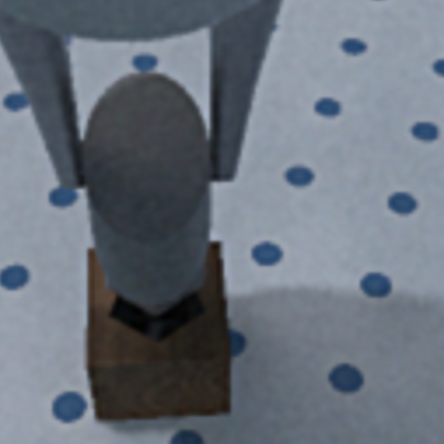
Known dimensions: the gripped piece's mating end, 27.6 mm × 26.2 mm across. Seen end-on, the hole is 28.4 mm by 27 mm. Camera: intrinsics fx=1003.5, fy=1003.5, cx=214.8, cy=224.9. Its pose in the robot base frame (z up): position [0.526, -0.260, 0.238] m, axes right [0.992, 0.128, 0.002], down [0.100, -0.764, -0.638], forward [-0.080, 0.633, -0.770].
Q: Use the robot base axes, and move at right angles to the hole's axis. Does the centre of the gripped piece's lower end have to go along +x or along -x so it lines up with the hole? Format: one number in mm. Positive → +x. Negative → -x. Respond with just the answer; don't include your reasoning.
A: 0
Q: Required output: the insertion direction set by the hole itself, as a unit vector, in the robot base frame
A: [0.00, 0.00, -1.00]
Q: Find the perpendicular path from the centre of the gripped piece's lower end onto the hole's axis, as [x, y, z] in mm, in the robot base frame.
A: [0.0, -0.3, 0.0]
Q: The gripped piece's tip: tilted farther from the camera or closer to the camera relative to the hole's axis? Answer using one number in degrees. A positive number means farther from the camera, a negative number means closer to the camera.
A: 0
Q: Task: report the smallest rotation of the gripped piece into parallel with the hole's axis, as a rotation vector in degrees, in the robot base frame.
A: [0, 0, 0]
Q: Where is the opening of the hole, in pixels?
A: (156,300)
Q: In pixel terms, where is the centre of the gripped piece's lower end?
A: (155,276)
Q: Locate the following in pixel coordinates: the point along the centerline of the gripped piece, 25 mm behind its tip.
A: (151,219)
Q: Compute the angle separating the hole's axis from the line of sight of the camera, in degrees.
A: 35
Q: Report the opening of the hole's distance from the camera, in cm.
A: 29.6 cm
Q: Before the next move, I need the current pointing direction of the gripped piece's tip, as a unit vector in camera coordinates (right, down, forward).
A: [0.00, 0.64, 0.77]
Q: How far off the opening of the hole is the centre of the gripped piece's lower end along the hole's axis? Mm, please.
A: 12 mm
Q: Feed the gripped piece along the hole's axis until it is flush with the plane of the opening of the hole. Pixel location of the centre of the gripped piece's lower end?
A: (157,299)
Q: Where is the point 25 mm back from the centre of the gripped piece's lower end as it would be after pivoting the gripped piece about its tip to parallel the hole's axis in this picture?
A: (151,219)
